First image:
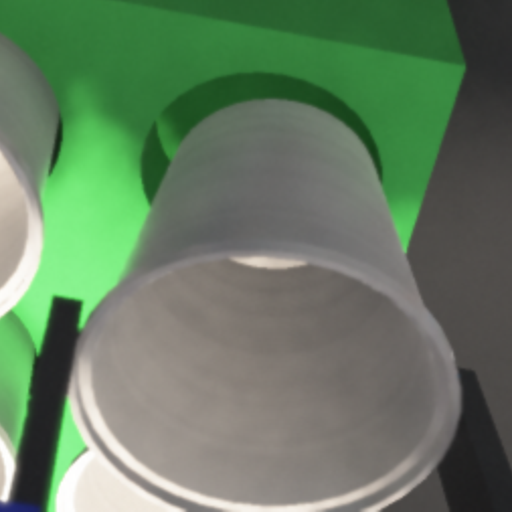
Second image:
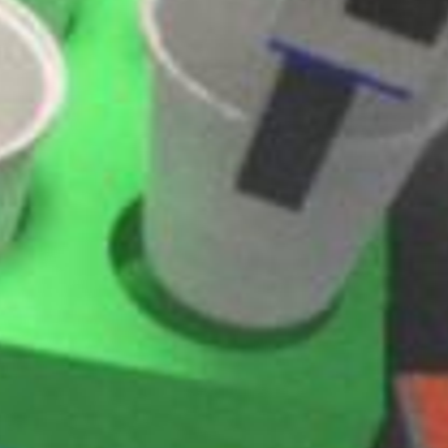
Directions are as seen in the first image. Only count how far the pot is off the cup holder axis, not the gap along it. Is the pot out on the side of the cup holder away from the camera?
No
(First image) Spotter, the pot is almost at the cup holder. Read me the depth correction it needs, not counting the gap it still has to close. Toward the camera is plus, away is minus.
-1.9 mm
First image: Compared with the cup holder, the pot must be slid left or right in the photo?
Left
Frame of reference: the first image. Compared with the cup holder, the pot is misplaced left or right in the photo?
Right
